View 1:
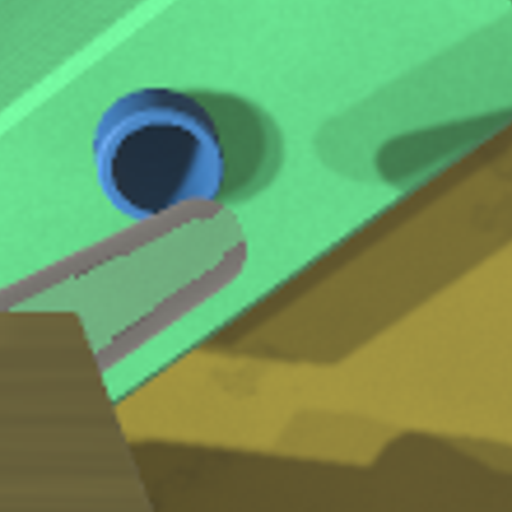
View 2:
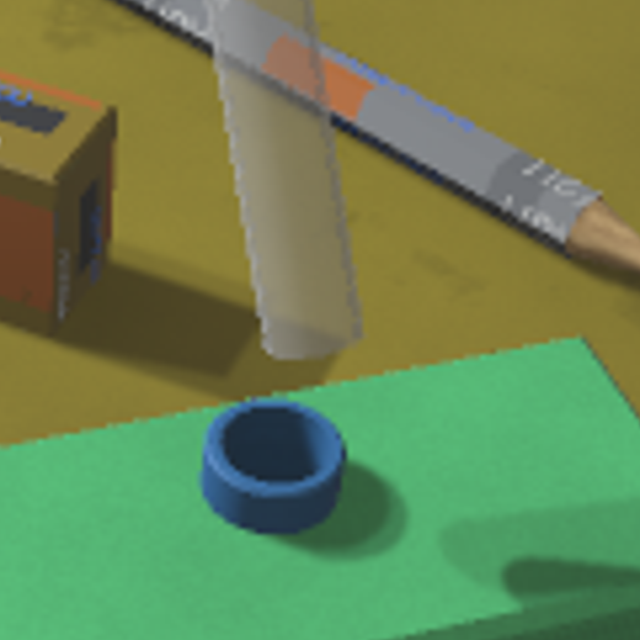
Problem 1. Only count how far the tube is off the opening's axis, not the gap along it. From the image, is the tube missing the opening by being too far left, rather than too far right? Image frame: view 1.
No

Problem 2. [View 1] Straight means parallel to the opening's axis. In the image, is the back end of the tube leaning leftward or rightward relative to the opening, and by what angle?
Leftward, 17°

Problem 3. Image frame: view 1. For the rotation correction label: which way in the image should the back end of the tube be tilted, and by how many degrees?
Right, 17°

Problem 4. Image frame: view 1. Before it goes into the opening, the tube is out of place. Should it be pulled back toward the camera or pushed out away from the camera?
Pulled back

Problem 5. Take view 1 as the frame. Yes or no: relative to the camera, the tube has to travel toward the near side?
Yes

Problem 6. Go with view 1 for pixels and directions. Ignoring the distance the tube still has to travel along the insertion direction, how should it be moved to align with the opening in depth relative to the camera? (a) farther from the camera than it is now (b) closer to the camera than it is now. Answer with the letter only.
b

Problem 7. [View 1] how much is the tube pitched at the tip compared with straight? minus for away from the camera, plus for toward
-24°

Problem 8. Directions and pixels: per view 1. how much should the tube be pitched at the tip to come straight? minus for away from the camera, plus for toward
+24°

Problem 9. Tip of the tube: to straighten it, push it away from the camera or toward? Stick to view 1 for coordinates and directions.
Toward
